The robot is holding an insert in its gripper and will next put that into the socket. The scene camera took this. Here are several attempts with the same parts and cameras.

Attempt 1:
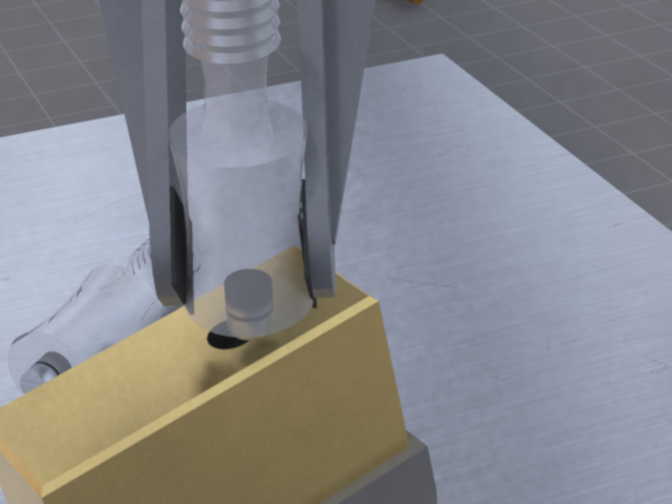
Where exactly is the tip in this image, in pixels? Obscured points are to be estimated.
(250, 326)
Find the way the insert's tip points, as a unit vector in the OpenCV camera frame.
[0.02, 0.83, 0.56]

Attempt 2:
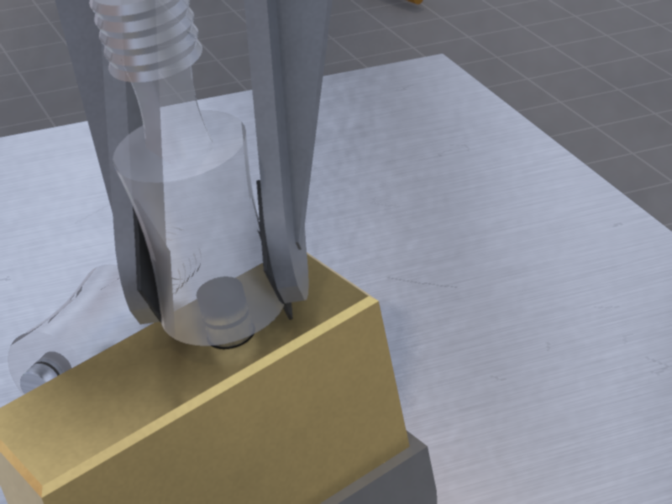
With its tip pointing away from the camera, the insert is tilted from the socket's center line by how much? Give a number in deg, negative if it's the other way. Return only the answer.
0
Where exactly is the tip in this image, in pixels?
(231, 333)
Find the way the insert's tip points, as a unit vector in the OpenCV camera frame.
[0.18, 0.81, 0.55]

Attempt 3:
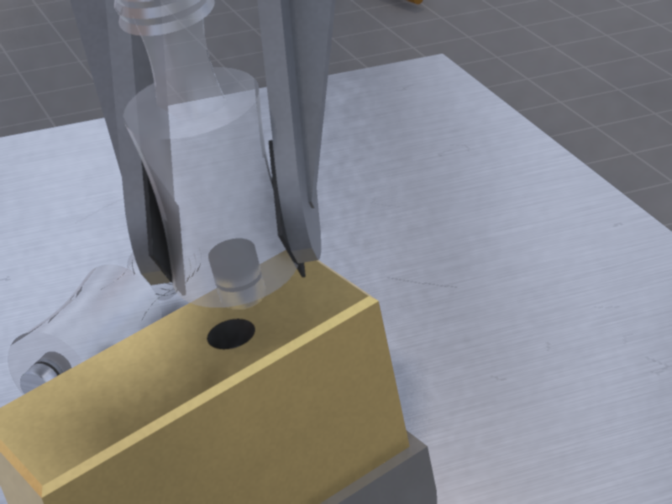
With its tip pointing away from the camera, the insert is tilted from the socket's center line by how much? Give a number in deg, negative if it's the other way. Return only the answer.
0
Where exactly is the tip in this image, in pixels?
(243, 296)
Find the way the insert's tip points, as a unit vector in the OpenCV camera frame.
[0.18, 0.81, 0.56]

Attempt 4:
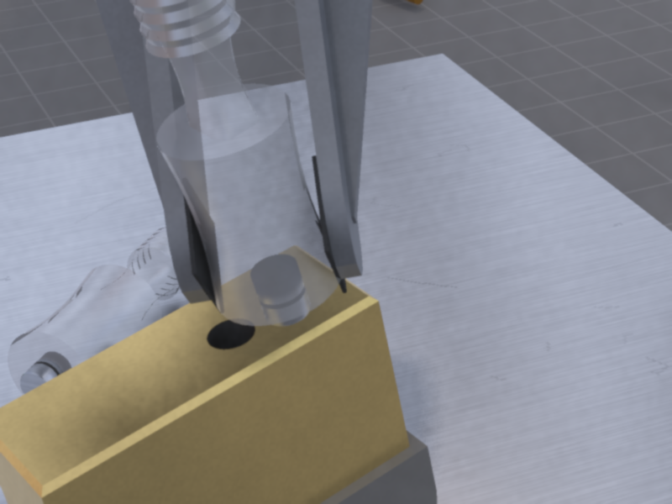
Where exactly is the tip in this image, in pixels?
(288, 312)
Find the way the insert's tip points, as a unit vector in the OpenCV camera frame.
[0.25, 0.80, 0.55]

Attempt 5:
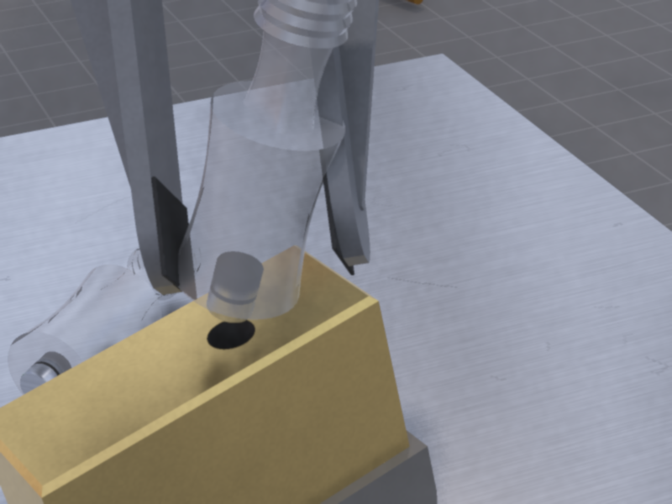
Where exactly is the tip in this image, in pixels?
(228, 309)
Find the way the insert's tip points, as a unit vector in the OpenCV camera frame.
[-0.24, 0.82, 0.52]

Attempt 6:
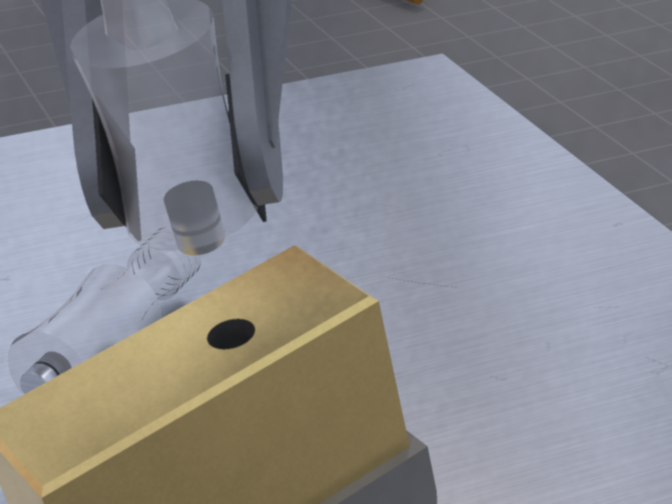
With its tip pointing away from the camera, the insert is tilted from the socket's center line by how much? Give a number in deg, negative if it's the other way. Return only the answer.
0
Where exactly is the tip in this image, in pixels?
(201, 241)
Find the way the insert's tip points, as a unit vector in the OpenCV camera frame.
[0.19, 0.81, 0.55]

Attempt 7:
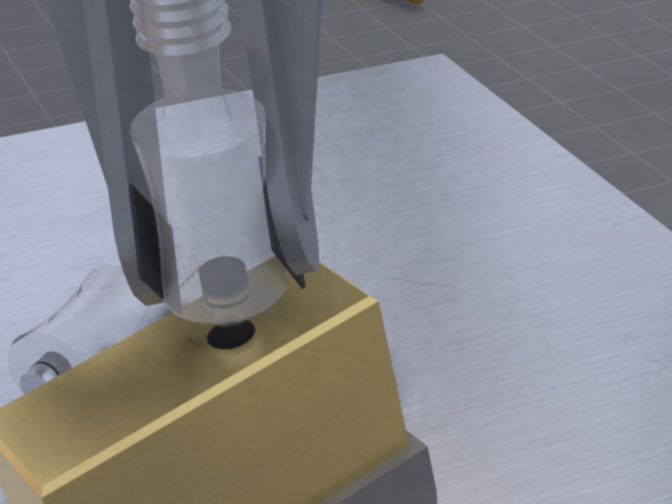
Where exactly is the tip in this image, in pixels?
(229, 313)
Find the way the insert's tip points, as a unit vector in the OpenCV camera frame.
[0.09, 0.82, 0.56]

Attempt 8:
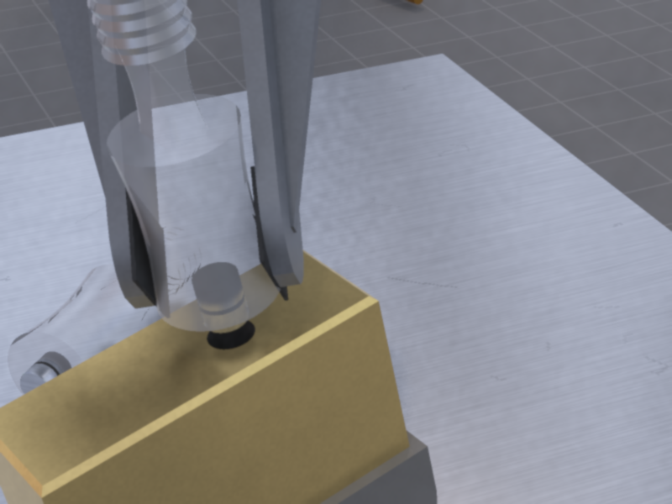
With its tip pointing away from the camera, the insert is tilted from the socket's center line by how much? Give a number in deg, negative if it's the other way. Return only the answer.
0
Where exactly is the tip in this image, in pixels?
(226, 319)
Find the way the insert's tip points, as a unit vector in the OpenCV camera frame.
[0.18, 0.81, 0.56]
